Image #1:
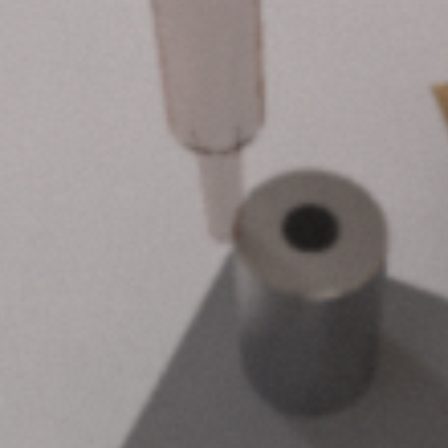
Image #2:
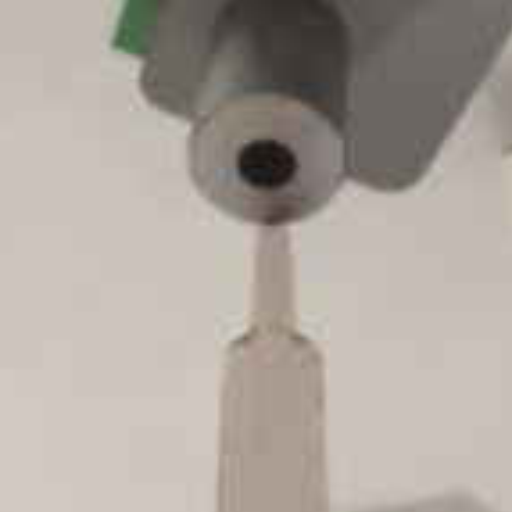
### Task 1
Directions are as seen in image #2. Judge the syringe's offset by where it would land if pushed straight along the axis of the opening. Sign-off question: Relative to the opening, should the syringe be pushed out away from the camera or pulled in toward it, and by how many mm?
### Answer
In toward the camera, 9.7 mm
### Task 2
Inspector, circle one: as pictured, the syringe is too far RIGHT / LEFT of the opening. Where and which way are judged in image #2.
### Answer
Right
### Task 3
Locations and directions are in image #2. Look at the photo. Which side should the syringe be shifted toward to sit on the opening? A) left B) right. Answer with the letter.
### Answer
A
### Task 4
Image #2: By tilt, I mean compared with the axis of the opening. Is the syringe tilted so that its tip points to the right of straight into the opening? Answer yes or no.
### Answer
no
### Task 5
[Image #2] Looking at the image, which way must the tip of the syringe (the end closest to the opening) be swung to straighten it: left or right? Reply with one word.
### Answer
right
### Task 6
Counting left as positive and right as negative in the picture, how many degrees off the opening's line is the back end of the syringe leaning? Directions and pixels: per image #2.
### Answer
-3°
